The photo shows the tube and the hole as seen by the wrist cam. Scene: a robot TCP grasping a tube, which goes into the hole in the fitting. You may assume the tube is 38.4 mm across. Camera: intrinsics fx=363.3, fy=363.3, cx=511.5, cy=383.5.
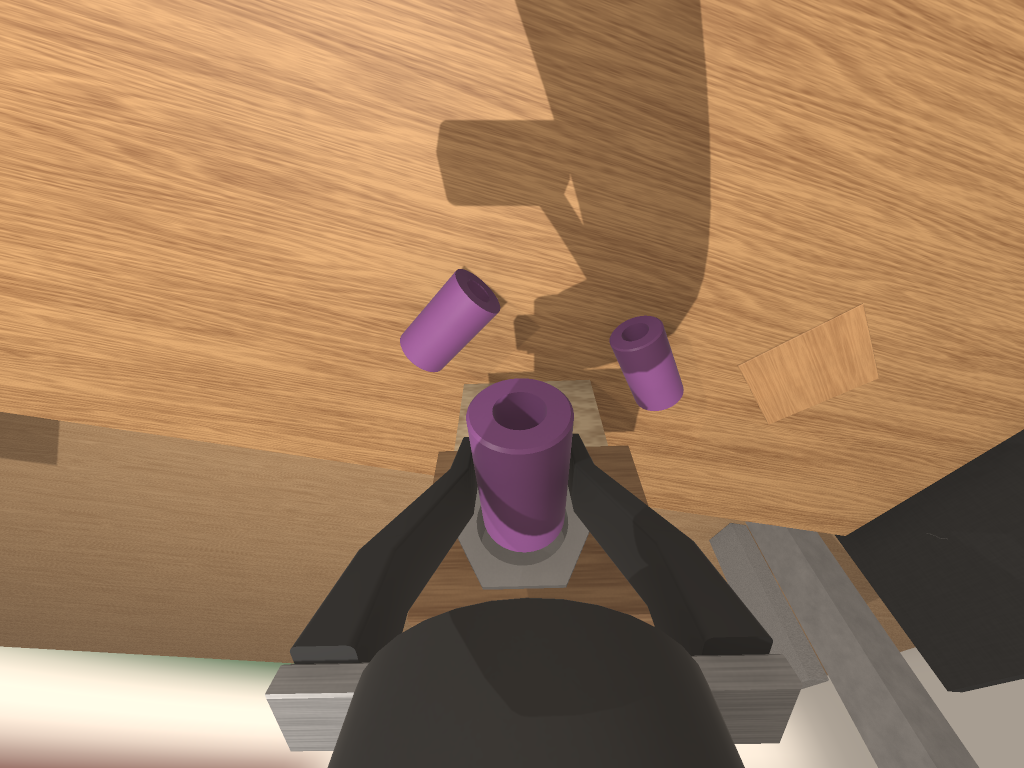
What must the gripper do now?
It's lined up and straight, so slide it straight in.
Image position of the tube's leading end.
(523, 511)
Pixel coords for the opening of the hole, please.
(522, 518)
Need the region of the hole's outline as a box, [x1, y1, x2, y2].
[476, 480, 568, 565]
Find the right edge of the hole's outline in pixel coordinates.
(567, 517)
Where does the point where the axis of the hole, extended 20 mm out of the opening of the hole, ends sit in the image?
(521, 494)
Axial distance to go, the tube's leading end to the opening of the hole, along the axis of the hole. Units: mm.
3.4 mm
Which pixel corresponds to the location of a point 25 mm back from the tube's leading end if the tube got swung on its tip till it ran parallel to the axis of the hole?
(522, 480)
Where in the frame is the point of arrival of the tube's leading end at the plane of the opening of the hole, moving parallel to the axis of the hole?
(523, 515)
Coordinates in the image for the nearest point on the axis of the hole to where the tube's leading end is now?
(522, 515)
